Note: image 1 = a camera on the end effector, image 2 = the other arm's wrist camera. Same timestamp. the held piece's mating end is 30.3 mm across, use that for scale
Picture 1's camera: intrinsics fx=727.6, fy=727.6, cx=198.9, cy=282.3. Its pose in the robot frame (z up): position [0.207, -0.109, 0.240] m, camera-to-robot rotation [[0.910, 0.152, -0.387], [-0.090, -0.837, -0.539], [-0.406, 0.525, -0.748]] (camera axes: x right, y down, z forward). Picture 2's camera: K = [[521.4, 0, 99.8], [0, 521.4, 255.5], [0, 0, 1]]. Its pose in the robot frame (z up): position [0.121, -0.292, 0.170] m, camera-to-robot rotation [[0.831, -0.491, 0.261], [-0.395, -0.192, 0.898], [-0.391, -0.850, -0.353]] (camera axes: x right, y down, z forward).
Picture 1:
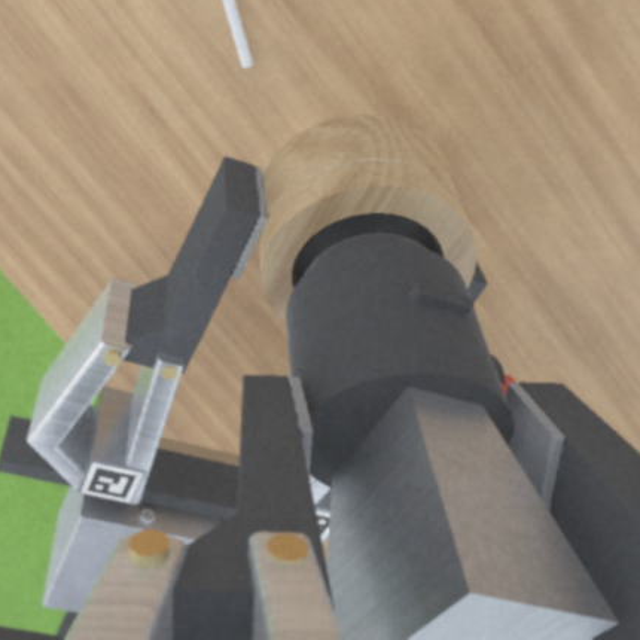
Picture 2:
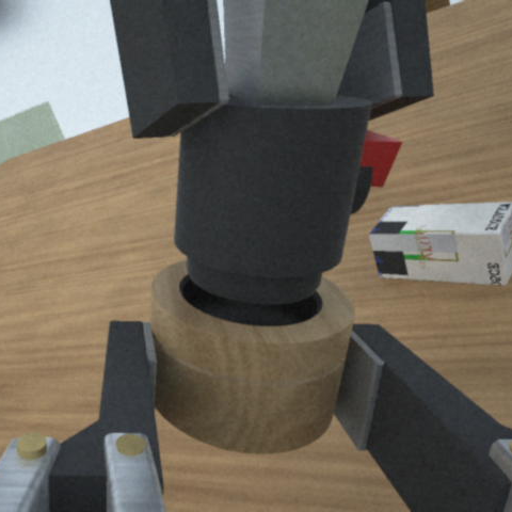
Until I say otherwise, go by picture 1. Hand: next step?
It's lined up and straight, so guide it straight in.
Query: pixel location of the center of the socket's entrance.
(366, 273)
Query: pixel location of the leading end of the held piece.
(369, 285)
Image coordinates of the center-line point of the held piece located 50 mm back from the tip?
(413, 493)
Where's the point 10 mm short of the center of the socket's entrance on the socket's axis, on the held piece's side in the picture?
(373, 305)
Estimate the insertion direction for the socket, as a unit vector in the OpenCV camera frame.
[0.03, -0.67, 0.74]
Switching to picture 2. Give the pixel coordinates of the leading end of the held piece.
(250, 276)
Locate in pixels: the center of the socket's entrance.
(248, 291)
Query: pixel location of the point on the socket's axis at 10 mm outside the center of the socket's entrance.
(253, 252)
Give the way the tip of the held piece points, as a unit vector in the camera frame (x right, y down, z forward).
[-0.01, 0.93, 0.38]
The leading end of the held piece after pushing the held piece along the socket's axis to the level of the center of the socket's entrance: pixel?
(248, 291)
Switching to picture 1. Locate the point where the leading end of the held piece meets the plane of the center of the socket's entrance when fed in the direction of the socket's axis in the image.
(367, 273)
